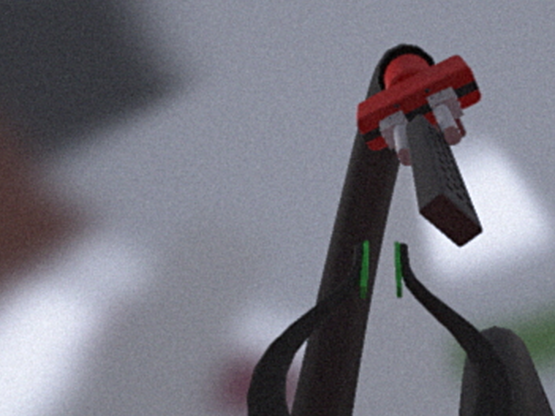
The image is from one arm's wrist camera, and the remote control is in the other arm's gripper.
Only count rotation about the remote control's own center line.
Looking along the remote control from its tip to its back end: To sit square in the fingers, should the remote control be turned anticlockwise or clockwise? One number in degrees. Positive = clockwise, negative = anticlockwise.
18
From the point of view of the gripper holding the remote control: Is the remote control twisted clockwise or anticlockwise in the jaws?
clockwise
